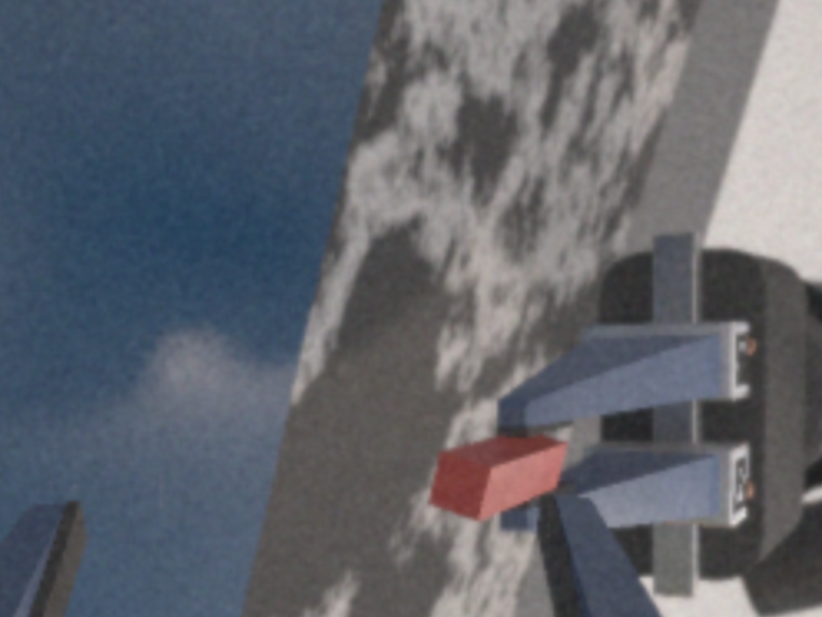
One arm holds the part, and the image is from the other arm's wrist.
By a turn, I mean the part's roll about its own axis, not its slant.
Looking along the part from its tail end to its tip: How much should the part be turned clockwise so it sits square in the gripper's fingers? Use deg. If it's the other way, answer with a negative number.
+16.4
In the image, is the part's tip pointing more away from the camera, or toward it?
toward
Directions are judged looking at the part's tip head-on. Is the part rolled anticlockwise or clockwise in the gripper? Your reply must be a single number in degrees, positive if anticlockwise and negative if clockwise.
-16.4
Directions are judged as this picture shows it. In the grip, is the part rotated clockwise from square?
yes
